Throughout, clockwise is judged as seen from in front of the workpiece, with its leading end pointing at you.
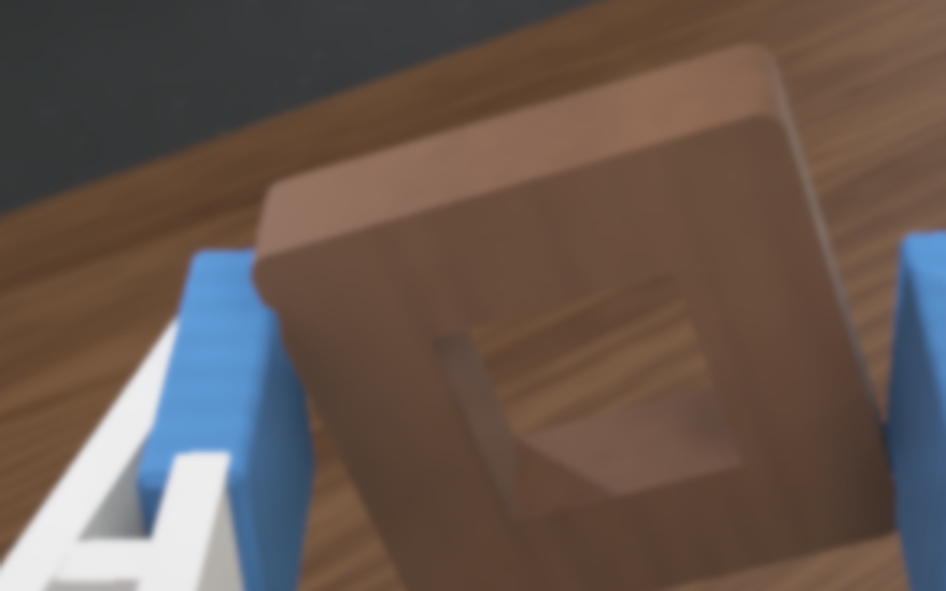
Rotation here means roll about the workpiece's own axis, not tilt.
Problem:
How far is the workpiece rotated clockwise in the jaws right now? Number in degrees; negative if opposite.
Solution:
16.6
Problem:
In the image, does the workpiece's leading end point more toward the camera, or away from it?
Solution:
Away
